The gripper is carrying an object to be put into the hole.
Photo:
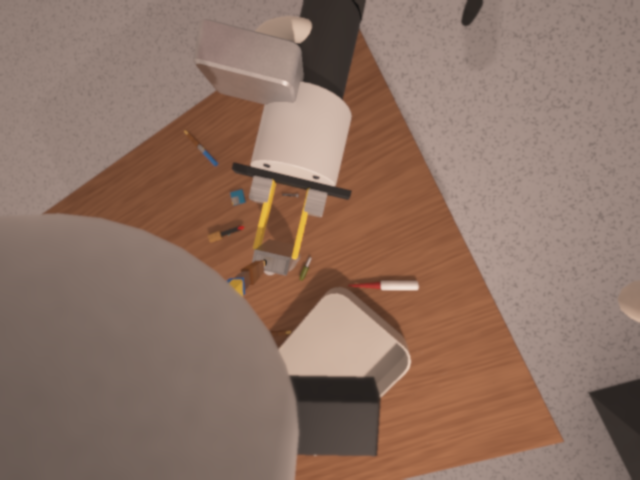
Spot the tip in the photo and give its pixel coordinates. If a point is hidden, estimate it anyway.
(263, 263)
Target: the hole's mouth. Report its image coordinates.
(264, 262)
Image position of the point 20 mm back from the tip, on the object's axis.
(256, 269)
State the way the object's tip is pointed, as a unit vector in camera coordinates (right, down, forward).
[-0.02, -0.09, 1.00]
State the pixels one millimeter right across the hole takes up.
1.5
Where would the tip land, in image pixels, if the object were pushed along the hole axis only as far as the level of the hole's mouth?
(265, 261)
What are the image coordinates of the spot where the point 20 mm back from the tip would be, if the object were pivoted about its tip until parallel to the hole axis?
(255, 271)
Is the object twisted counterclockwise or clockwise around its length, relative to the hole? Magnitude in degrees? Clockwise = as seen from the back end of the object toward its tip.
Hard to tell from this view: somewhere between 2 degrees counterclockwise and 39 degrees counterclockwise. A closer look or another angle would help.
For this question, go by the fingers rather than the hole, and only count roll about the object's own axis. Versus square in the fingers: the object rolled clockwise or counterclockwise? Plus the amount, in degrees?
Unclear from this view: probably between 7 degrees clockwise and 30 degrees counterclockwise. I'd look again from closer, or from another side.
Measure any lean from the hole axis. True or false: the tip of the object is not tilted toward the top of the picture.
True
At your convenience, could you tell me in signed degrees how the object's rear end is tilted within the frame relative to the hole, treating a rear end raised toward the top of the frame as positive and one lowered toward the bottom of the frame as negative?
+3°
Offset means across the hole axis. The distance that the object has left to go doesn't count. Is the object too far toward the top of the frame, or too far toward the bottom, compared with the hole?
Too far toward the top
